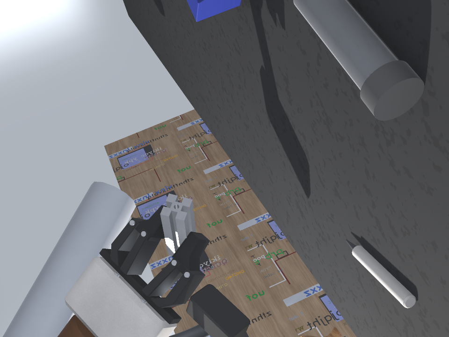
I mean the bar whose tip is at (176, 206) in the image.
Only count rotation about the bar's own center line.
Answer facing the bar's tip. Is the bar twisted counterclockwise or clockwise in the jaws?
counterclockwise
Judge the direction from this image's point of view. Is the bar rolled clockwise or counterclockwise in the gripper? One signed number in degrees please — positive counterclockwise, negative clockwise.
27.6
